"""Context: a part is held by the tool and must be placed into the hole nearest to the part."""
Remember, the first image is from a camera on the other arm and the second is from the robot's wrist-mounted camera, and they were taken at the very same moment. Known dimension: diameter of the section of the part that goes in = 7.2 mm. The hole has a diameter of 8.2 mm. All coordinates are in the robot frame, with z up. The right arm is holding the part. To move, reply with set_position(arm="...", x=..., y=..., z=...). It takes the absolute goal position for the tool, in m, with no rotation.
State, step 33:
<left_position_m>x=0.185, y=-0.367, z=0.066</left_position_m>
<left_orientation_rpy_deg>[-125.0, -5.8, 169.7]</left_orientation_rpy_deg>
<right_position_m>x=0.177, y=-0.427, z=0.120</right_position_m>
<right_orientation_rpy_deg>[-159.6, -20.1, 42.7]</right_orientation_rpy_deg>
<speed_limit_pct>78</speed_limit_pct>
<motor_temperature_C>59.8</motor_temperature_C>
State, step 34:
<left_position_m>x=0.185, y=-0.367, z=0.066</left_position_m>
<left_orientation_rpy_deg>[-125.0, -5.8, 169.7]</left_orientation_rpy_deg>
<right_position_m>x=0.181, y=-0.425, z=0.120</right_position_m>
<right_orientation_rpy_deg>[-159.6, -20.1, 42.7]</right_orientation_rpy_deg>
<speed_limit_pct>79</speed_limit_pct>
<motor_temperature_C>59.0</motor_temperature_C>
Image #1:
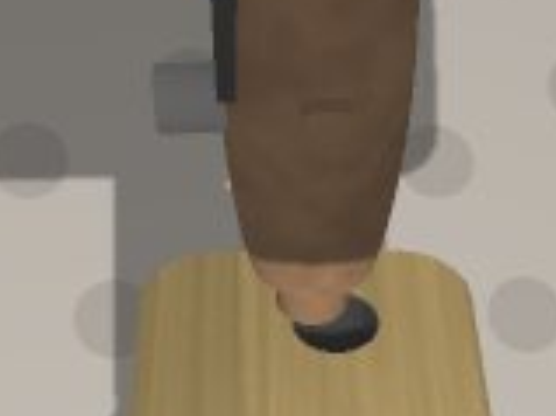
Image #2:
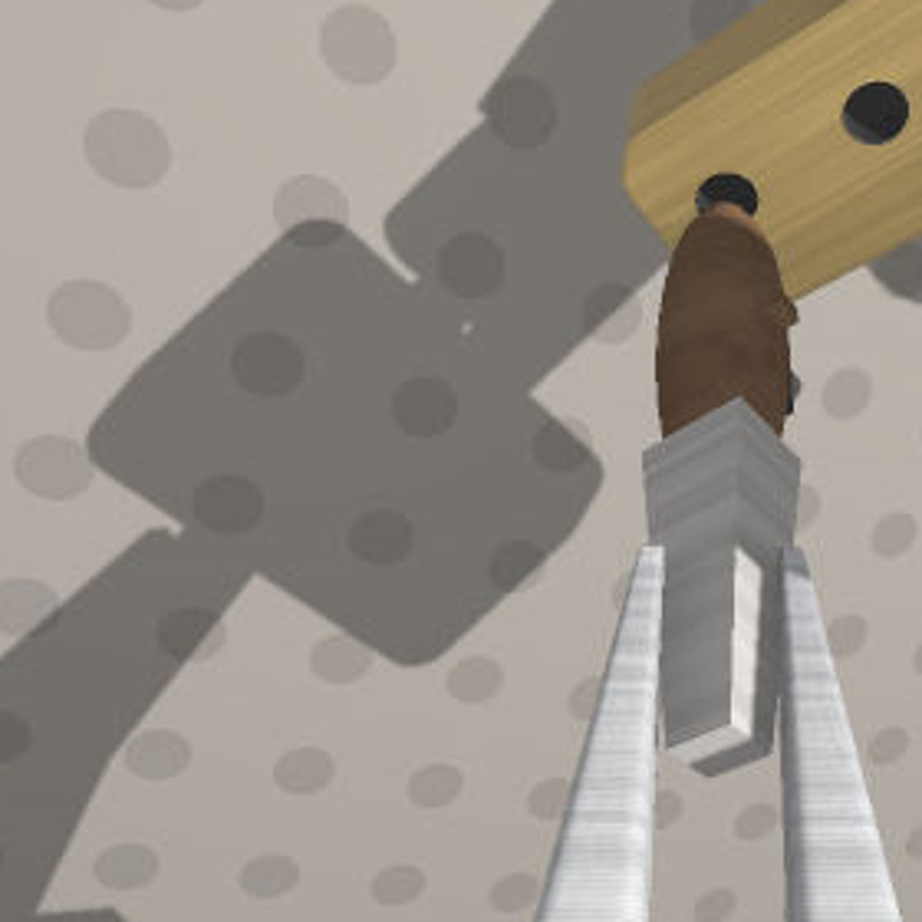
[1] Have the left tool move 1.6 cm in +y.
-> set_position(arm="left", x=0.185, y=-0.351, z=0.066)
